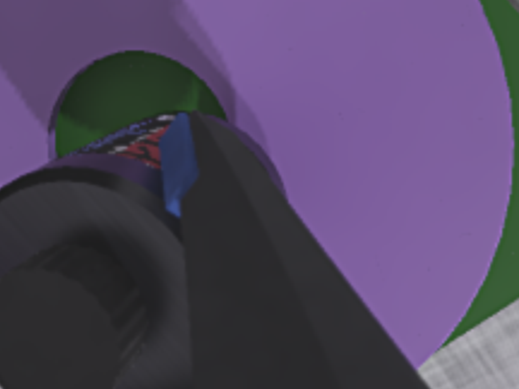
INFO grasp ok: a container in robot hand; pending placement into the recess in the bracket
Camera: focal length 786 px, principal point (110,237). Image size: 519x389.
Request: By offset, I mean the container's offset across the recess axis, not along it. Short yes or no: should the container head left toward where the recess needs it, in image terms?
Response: Yes

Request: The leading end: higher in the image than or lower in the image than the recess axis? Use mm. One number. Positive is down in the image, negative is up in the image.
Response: 10.6

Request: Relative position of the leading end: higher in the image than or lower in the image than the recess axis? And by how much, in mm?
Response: 10.6 mm lower

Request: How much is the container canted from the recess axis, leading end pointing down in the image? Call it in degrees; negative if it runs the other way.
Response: 0
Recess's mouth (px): (136,151)
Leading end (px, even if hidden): (186,213)
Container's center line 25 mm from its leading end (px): (152,245)
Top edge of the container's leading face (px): (189,118)
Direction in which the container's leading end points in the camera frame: [0.37, -0.29, 0.88]
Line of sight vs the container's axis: 23°
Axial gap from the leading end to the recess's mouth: 13.1 mm
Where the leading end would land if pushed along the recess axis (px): (201,199)
